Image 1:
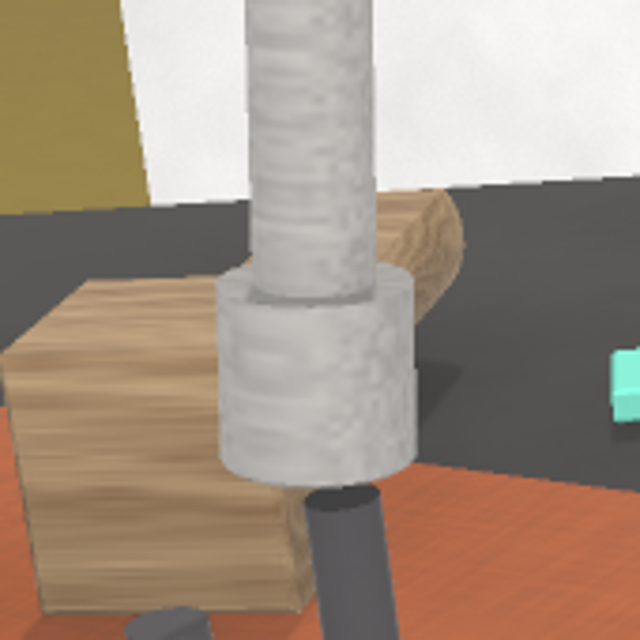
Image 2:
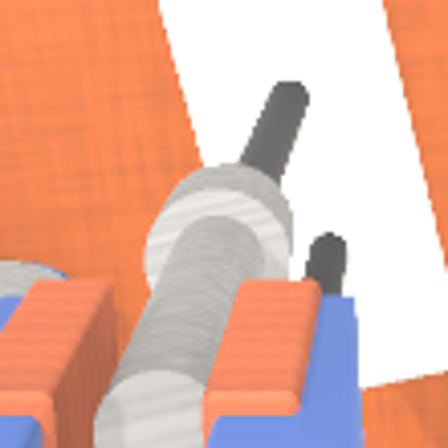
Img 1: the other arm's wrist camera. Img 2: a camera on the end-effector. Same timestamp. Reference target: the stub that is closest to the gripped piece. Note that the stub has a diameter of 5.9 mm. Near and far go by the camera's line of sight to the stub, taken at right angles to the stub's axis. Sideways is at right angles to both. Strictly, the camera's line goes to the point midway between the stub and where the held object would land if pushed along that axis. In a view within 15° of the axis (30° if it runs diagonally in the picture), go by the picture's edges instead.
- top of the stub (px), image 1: (341, 496)
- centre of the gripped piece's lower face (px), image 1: (318, 458)
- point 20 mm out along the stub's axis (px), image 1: (306, 244)
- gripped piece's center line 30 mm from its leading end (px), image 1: (310, 68)
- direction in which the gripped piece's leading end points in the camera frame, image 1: [0.00, 0.97, 0.26]
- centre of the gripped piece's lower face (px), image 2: (228, 228)
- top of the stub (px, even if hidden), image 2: (242, 213)
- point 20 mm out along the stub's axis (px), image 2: (216, 277)
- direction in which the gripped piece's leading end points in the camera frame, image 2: [-0.07, -0.17, 0.98]
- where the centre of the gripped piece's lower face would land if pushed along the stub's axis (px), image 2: (232, 218)
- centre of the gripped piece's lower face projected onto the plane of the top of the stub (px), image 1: (324, 497)

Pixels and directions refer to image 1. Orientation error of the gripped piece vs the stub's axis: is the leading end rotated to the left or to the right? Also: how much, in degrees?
left, 6 deg

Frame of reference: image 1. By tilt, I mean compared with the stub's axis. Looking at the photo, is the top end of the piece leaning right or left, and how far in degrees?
Right, 6°

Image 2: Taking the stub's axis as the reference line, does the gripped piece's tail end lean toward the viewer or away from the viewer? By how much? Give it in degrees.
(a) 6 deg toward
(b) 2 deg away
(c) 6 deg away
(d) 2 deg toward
a

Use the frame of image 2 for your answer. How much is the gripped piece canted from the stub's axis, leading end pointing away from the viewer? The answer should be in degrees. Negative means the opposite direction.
6
